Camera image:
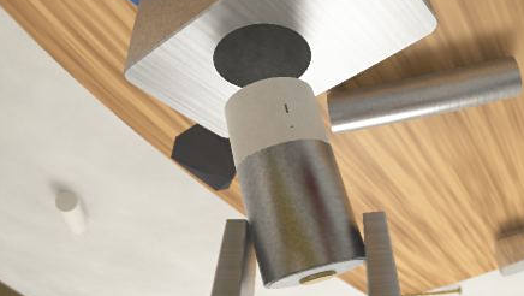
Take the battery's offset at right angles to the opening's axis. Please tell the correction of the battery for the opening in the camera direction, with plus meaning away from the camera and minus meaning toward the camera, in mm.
-6.6 mm
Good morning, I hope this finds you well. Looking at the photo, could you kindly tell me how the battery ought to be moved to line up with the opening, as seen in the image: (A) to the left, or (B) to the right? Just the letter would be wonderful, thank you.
A
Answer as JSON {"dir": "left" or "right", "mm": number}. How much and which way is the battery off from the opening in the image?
{"dir": "right", "mm": 1.1}
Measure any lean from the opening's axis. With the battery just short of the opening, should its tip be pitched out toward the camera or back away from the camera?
Back away from the camera
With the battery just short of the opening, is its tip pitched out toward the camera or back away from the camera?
Out toward the camera
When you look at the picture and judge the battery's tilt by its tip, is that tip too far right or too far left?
The tip is too far left.
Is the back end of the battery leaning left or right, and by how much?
Right, 10°
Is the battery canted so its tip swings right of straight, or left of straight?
Left
